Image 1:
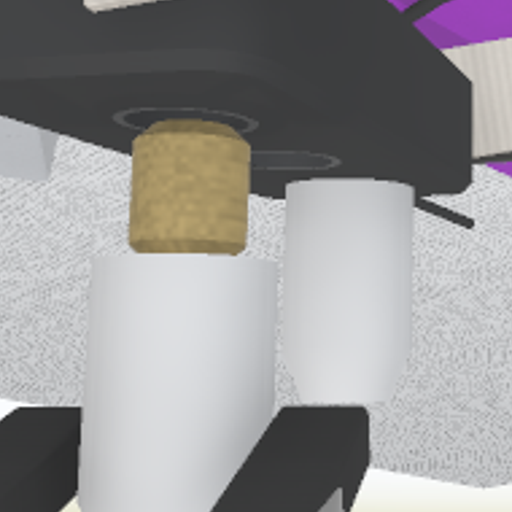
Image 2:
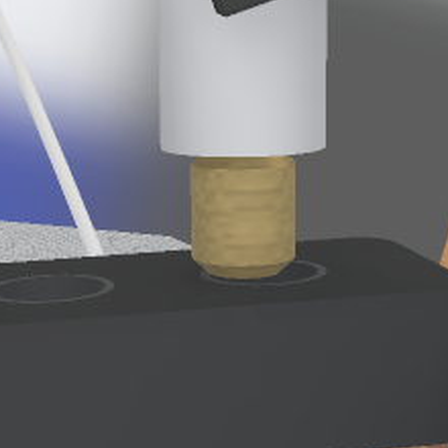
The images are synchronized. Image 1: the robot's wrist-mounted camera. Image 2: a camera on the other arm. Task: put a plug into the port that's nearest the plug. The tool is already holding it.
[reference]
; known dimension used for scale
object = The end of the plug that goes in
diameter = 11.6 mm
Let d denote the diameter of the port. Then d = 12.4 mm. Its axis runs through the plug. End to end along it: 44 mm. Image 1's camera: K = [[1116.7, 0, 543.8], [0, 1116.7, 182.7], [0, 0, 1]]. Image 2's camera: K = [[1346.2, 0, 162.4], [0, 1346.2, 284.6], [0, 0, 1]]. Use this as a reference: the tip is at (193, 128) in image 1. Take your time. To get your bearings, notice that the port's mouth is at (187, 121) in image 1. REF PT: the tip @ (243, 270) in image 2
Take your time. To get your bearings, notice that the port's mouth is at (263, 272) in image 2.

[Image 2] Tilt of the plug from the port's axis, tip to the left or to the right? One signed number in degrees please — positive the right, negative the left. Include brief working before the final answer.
Tip at (243, 270)
20 mm back along its center line: (242, 92)
If it were straight, that would be at (238, 92)
The difference has a component of 3.6 px to the right
At about 9.16 px/mm, that's 3.6 / 9.16 = 0.4 mm
Its rear end leans asin(0.4 / 20) = 1° that way, so its tip points to the left
Answer: -1
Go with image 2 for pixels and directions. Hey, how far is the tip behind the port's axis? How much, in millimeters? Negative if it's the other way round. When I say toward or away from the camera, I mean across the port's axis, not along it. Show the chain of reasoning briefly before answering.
Image 2: tip at (243, 270), port at (263, 272)
Image 1: tip at (193, 128), port at (187, 121)
Let g be the gap along the axis, d the offset away from image 2's camera, and s the offset to the right in image 2
s ≈ -2.2 mm
In image 2 it looks 0.2 mm out along the axis: 0.98 g + 0.21 d = 0.2
In image 1 it looks 0.7 mm across the axis (right is positive): -0.97 d - 0.25 s = 0.7
Solving: g = 0.2 mm, d = -0.2 mm
Answer: -0.2
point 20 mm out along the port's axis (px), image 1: (178, 318)
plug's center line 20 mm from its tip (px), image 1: (184, 321)
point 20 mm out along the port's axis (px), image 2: (258, 93)
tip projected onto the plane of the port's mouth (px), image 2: (243, 272)
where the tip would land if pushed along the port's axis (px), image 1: (193, 126)
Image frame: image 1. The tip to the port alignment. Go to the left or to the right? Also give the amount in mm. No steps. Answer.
0.7 mm left
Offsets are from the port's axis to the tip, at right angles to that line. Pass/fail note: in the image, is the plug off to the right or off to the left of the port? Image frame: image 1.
Off to the right
